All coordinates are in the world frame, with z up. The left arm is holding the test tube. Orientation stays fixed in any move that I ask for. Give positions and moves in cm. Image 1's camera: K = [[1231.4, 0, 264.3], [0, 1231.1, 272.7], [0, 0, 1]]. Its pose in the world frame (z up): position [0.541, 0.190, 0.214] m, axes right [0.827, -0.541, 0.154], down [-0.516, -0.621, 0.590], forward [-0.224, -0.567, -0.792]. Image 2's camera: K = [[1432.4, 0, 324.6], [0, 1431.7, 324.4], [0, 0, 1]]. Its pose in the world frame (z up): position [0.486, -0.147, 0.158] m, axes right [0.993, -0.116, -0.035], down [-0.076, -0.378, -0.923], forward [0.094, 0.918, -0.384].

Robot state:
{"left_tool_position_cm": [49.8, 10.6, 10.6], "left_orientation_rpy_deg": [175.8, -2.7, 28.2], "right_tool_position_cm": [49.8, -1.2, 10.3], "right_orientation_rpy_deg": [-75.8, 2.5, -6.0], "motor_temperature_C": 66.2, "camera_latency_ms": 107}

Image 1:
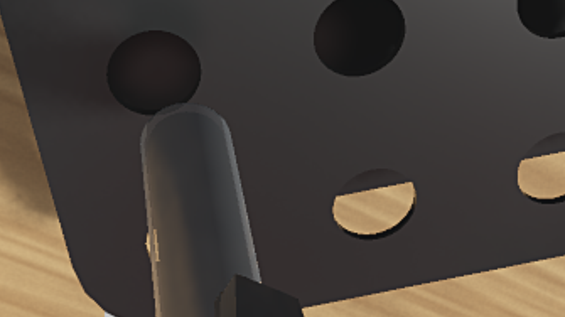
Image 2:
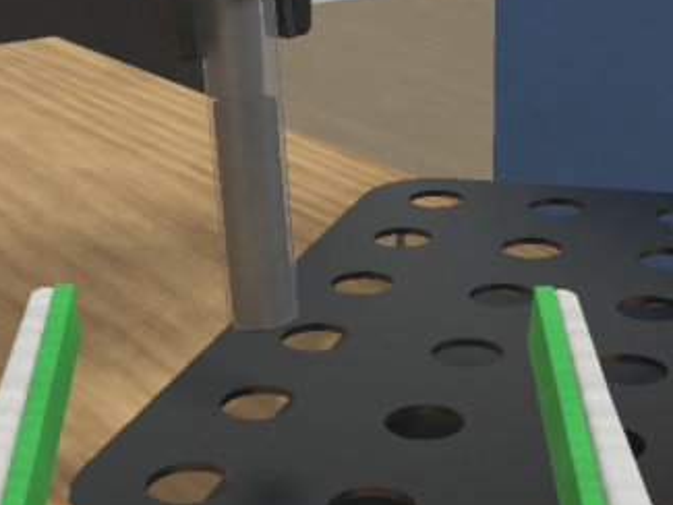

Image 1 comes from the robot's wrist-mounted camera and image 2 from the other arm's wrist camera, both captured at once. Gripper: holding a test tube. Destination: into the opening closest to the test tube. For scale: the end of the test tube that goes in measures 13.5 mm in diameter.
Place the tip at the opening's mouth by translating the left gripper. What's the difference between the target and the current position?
[-0.2, 0.3, -1.8]

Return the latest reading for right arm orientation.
[-75.8, 2.5, -6.0]
